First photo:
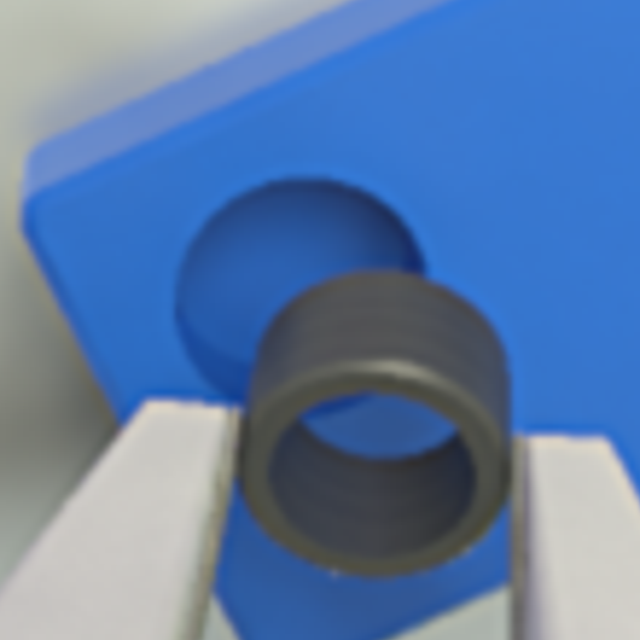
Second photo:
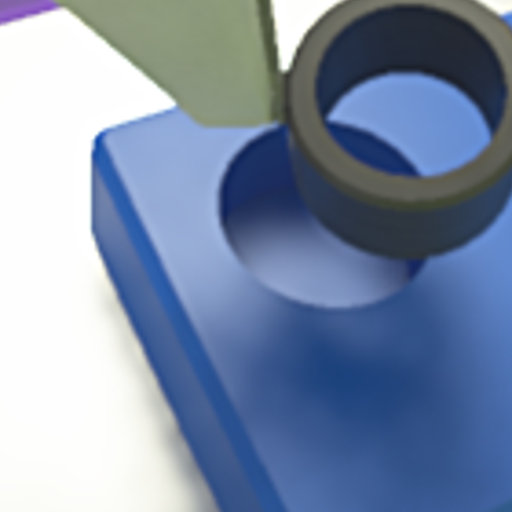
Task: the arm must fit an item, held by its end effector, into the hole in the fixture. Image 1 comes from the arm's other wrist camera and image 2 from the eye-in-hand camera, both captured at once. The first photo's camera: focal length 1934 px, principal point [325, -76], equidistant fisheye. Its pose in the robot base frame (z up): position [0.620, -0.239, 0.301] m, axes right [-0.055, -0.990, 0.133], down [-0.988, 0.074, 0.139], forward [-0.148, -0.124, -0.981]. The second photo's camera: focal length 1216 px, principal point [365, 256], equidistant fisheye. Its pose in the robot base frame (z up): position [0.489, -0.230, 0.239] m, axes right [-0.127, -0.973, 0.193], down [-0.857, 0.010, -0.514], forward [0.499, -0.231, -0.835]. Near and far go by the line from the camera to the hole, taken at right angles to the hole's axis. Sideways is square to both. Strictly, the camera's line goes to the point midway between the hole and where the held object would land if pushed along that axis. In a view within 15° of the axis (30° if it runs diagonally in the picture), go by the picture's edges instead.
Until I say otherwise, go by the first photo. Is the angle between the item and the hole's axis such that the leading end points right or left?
right
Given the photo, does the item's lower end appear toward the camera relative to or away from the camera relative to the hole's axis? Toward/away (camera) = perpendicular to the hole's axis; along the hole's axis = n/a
away
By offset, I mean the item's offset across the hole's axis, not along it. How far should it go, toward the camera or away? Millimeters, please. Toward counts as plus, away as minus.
+4 mm
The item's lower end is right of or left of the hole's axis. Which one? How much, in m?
right, 0.004 m
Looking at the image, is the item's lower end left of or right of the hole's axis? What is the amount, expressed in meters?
right, 0.004 m
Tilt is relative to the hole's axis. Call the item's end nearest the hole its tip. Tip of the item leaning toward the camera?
Yes
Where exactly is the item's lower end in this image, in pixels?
[381, 379]
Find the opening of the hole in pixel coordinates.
[302, 300]
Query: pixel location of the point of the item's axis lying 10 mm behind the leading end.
[375, 447]
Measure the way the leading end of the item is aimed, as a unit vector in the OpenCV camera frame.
[0.08, -0.35, 0.93]
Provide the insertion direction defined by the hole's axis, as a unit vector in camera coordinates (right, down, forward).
[-0.13, -0.14, 0.98]
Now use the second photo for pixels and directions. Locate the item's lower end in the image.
[406, 151]
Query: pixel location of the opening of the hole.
[328, 208]
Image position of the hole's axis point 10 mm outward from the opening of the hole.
[345, 154]
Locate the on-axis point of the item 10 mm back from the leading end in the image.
[409, 108]
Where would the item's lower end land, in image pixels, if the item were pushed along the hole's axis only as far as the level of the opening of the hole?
[376, 230]
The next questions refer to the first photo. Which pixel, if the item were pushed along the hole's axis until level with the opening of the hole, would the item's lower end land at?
[356, 323]
